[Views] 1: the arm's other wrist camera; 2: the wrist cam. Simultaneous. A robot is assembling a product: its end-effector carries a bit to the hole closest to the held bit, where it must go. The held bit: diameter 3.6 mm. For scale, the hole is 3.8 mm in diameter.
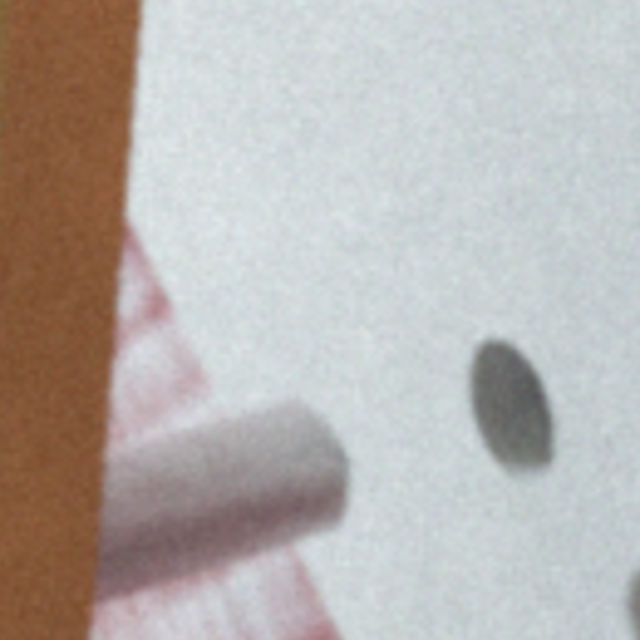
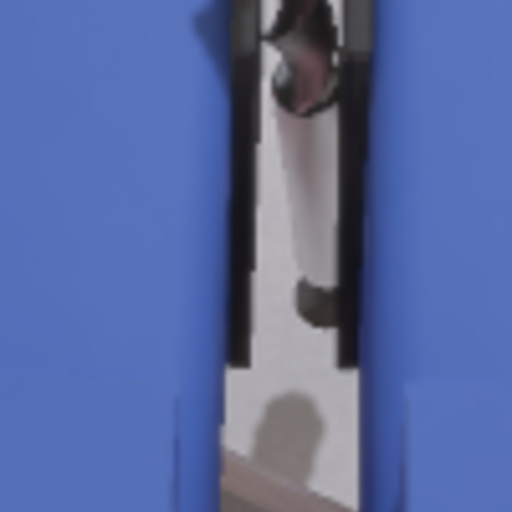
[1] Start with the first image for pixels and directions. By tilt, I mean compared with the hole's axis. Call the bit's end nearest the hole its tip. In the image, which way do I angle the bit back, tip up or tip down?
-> Tip down
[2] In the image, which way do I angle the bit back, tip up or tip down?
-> Tip down
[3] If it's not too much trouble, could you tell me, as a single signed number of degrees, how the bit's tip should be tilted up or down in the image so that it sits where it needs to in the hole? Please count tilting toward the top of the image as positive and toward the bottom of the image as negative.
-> -2.9°
